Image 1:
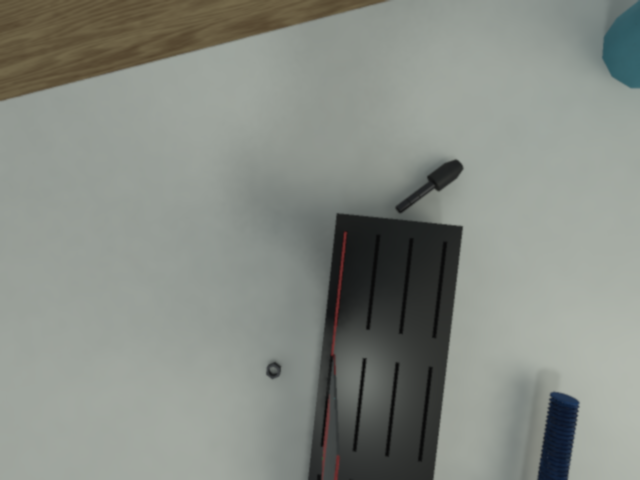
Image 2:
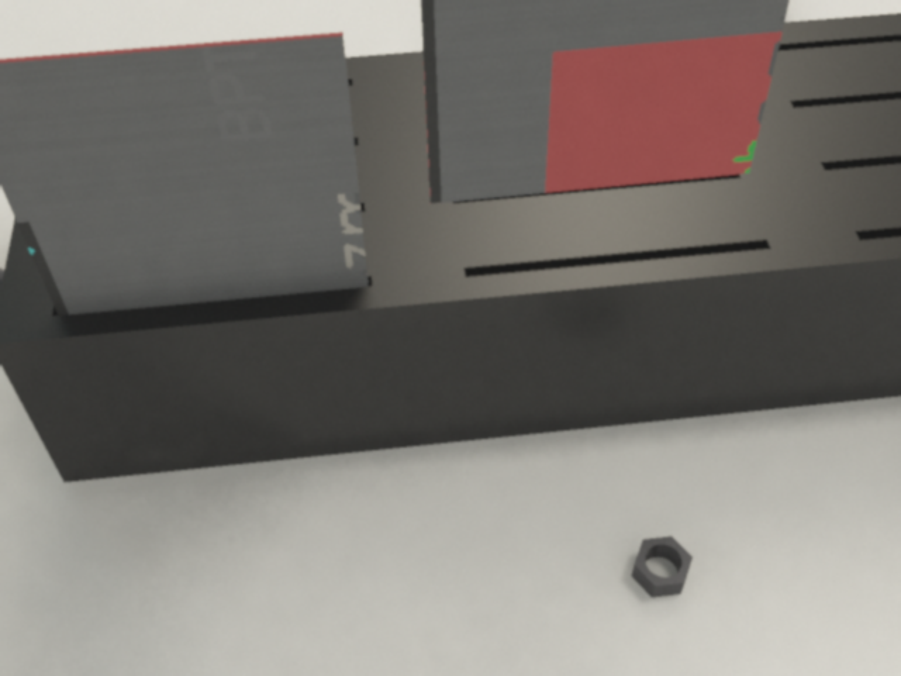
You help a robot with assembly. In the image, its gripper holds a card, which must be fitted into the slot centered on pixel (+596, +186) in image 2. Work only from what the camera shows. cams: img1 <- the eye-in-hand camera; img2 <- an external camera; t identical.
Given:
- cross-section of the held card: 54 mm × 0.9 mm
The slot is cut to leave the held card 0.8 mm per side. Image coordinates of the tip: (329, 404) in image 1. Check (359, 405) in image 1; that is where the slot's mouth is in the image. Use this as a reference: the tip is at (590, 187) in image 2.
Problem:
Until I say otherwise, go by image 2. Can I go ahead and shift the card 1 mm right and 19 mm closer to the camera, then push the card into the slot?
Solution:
No. That move goes the wrong way. Swing the card's tail end 2° closer to the camera, pivoting on its tip. Shift the card 1 mm right and 19 mm farther from the camera. Then guide it straight in.
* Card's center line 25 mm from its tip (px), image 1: (328, 430)
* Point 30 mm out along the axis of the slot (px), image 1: (361, 434)
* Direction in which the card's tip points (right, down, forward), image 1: [0.03, -0.01, 1.00]
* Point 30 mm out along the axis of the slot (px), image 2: (614, 54)
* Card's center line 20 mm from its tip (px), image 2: (600, 87)
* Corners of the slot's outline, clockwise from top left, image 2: (451, 195), (737, 169), (741, 178), (452, 203)
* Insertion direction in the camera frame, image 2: [0.01, 0.63, 0.77]
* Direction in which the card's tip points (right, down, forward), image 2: [0.03, 0.66, 0.75]
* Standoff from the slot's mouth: 17 mm
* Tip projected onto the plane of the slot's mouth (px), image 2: (581, 256)
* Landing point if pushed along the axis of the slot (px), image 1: (330, 390)
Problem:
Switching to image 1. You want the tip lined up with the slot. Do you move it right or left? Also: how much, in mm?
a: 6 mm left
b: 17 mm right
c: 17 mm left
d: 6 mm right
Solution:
b
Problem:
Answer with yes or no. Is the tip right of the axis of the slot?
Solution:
No
